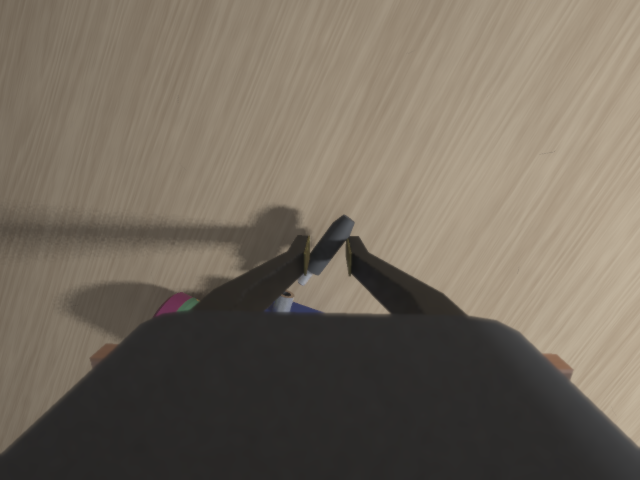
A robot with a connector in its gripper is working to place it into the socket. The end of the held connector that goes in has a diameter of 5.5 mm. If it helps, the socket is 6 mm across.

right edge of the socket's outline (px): (291, 295)
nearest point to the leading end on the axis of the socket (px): (289, 281)
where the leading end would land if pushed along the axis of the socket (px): (296, 295)
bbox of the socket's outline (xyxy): [280, 291, 291, 296]
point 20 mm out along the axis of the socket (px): (295, 261)
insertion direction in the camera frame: [-0.30, 0.93, 0.21]
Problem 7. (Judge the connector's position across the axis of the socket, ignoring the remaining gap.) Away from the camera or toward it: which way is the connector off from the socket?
away
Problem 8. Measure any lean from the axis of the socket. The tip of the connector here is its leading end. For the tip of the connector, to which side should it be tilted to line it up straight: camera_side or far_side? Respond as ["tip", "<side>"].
["tip", "camera_side"]
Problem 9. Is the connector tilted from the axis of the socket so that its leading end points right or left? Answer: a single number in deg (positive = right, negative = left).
-18
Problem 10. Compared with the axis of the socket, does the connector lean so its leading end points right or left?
left
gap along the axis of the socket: 7.8 mm
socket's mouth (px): (286, 293)
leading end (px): (300, 283)
